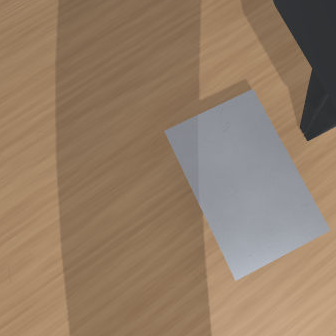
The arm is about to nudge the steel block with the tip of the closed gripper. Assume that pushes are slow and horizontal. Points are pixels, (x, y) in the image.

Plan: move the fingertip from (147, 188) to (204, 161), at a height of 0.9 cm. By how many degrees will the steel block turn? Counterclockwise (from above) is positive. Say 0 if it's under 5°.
-12
